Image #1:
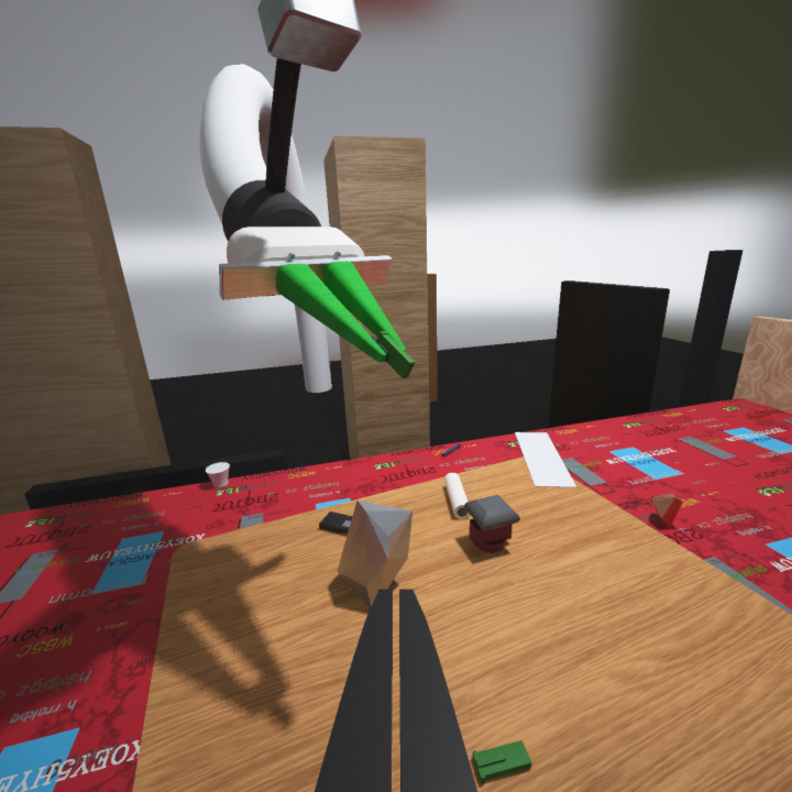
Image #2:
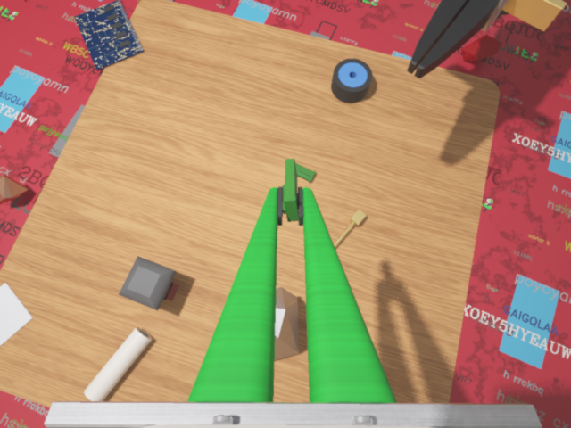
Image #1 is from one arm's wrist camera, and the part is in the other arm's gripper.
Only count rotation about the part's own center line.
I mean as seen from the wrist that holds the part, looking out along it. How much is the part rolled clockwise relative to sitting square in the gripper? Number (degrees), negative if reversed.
-8
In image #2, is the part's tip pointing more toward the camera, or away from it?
Away
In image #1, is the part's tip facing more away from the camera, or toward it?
Toward
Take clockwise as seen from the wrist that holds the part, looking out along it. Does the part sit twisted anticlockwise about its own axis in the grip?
Yes
